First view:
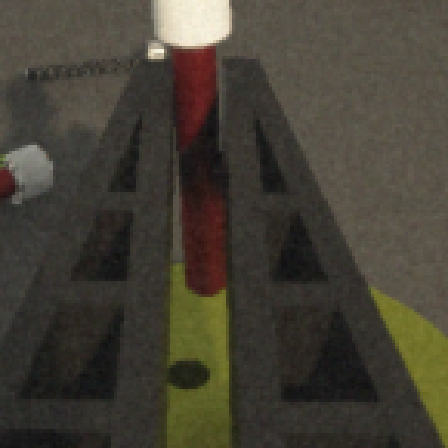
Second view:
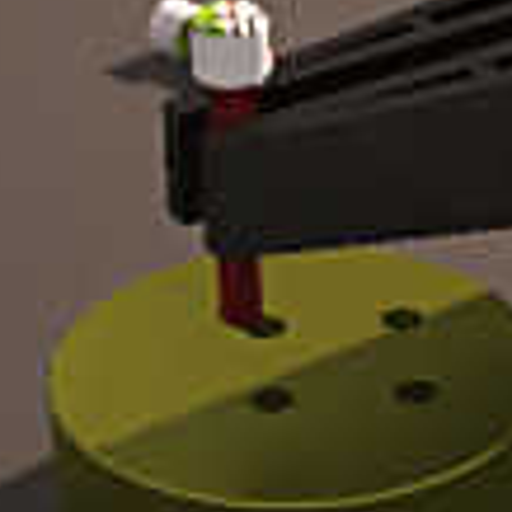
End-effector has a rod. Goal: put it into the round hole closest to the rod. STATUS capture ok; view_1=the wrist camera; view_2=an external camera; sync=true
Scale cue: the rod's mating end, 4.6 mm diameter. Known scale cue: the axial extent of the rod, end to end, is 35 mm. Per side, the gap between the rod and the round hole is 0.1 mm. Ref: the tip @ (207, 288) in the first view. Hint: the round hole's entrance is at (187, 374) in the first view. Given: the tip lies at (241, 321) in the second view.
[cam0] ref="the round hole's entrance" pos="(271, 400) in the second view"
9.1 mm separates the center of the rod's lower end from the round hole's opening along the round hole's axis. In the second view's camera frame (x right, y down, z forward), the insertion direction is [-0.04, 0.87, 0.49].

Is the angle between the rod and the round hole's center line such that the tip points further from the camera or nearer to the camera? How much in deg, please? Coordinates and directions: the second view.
2 degrees further
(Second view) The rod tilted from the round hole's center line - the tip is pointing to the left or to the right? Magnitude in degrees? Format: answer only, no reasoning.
0 degrees
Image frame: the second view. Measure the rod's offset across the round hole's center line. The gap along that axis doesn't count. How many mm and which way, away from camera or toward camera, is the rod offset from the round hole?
1.1 mm away from the camera.
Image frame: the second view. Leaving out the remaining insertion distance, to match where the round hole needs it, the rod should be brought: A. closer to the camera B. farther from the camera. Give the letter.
A
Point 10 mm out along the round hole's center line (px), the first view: (185, 293)
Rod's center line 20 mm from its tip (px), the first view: (197, 117)
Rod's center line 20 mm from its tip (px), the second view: (234, 153)
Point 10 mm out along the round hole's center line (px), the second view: (269, 317)
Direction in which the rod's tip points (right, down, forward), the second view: [-0.04, 0.85, 0.52]
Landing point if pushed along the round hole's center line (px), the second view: (244, 395)
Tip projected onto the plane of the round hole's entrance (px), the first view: (208, 360)
